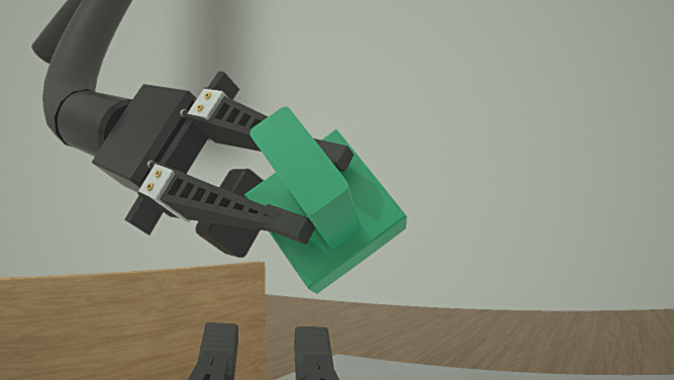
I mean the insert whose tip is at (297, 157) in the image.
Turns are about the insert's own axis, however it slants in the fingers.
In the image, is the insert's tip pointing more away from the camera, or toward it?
toward
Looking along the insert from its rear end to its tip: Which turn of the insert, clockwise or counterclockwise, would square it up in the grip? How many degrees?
clockwise, 28°
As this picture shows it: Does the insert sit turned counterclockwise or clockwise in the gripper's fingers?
clockwise
